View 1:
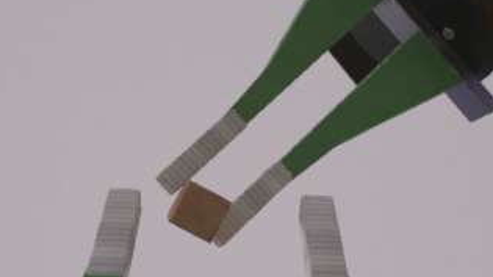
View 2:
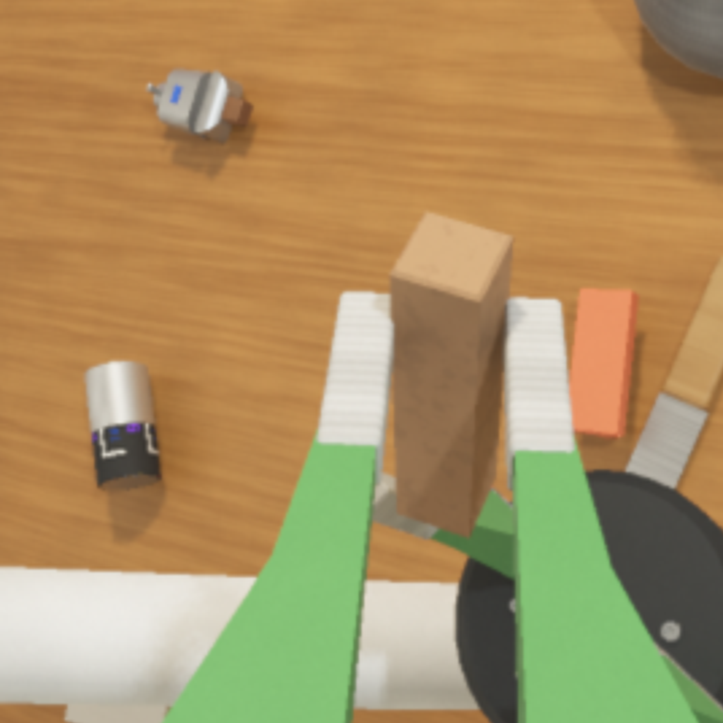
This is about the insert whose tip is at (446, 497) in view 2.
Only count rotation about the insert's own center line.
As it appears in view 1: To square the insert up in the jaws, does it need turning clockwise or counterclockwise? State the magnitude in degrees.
Clockwise, 20 degrees
